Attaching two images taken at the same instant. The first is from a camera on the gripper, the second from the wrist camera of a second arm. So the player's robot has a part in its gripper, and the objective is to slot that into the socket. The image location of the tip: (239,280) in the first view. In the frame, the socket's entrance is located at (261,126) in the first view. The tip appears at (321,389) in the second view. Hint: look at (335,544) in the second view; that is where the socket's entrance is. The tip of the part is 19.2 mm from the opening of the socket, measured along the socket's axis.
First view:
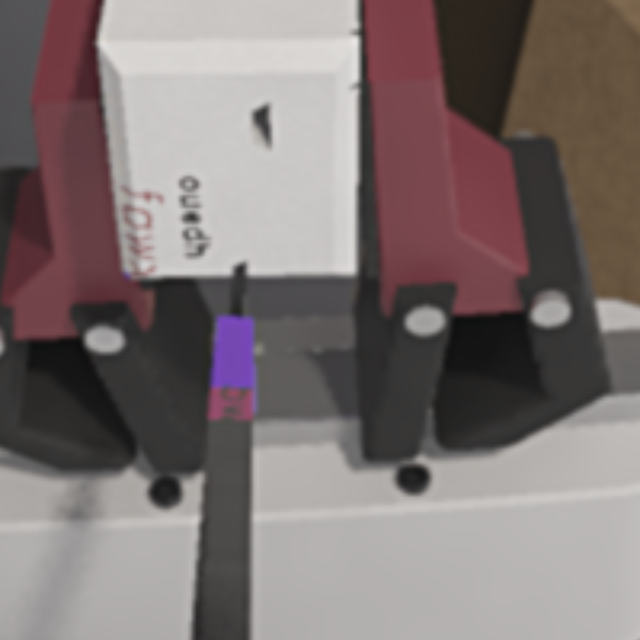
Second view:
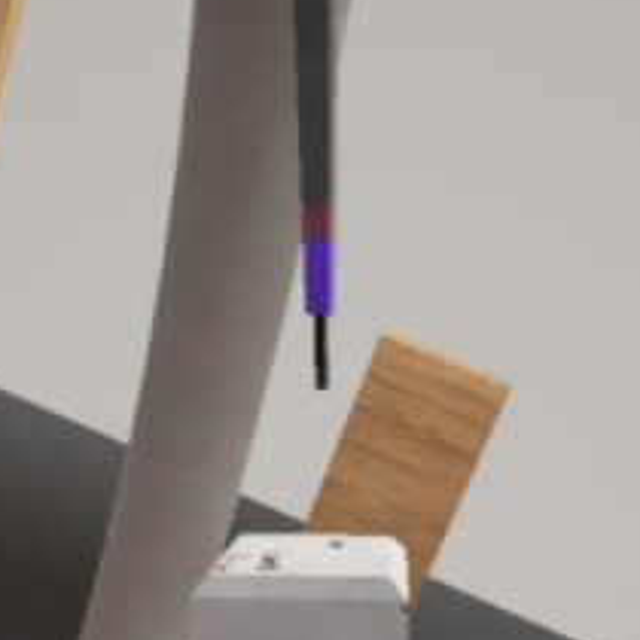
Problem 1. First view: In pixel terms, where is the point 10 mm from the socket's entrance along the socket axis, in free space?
(260,196)

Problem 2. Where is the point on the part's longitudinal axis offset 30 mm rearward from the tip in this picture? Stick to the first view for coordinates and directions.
(226,563)

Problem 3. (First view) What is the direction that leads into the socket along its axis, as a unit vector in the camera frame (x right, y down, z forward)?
[-0.09, -0.63, 0.77]

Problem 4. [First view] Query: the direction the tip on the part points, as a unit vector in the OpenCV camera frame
[-0.08, -0.60, 0.80]

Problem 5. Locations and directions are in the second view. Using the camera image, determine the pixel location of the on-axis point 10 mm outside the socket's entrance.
(335,464)

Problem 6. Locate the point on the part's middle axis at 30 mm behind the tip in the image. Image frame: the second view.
(318,119)

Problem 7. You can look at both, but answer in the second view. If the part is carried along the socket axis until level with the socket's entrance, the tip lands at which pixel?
(321,546)

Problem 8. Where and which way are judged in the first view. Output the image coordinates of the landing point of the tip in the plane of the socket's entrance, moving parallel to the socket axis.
(244,139)

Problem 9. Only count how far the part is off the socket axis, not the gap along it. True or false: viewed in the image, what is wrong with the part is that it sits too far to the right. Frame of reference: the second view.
False

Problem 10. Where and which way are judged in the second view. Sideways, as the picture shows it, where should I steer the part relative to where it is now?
Further right

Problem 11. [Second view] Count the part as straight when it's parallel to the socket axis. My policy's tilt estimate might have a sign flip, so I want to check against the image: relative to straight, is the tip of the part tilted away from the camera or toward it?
The tip is tilted toward the camera.

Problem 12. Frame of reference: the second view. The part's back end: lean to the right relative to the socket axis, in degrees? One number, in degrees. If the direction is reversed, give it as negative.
-1

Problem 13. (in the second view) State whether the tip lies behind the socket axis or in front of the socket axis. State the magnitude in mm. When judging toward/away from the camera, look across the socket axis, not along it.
in front, 1.4 mm

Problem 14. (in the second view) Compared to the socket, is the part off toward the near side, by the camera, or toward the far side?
Toward the near side, 1.4 mm.
